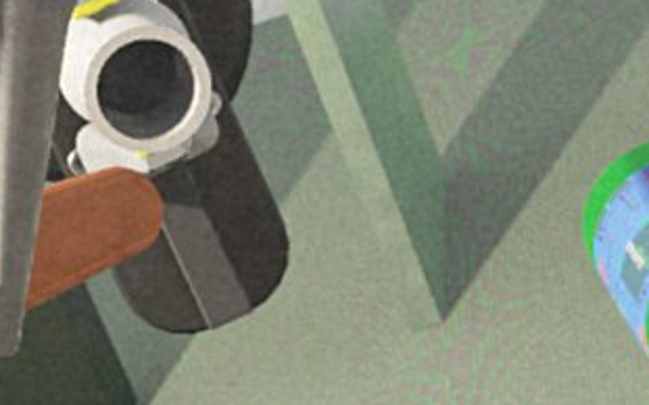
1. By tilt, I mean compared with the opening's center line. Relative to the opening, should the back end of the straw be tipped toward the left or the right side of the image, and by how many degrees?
Toward the right side, 19 degrees
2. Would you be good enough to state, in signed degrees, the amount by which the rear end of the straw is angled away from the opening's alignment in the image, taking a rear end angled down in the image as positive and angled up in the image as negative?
-3°
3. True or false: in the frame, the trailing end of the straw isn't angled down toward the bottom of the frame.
True
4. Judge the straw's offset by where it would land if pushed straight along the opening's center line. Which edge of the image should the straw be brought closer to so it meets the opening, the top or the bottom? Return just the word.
top
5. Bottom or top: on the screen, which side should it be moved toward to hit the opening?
top
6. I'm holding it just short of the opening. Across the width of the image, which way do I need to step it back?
To the right.
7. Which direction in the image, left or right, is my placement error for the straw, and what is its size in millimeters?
Left, 3.4 mm
